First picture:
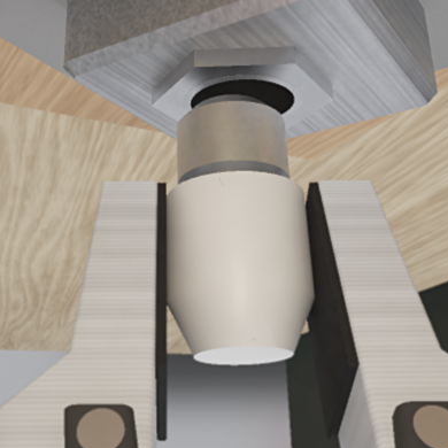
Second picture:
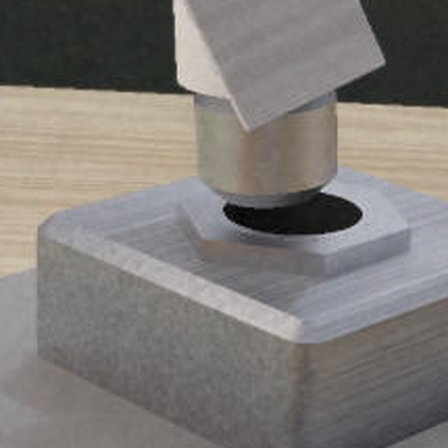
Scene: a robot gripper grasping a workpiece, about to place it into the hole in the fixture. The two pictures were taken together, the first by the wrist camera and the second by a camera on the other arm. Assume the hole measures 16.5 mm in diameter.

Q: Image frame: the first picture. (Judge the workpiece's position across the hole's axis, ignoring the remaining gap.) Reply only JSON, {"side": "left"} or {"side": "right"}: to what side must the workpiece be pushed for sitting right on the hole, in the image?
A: {"side": "right"}

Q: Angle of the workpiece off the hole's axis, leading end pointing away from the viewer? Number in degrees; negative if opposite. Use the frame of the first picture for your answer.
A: 4

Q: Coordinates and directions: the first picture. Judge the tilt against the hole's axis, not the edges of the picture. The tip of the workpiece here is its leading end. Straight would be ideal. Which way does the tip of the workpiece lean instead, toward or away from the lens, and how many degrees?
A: Away from the lens, 4°

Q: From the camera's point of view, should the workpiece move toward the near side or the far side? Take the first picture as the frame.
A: Toward the far side.

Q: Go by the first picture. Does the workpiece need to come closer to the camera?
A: No.

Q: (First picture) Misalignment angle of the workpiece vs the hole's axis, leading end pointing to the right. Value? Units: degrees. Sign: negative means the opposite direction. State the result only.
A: -1
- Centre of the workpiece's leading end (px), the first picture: [229, 113]
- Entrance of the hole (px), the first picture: [242, 102]
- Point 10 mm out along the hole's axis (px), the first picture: [245, 161]
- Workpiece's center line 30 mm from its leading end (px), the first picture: [240, 311]
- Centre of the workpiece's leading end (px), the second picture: [268, 191]
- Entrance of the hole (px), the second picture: [293, 211]
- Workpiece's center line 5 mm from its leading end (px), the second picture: [267, 150]
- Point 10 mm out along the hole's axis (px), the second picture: [296, 130]
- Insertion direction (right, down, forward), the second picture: [-0.07, 0.96, 0.28]
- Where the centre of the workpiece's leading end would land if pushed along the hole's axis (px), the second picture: [267, 219]
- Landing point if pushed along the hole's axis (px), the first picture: [228, 93]
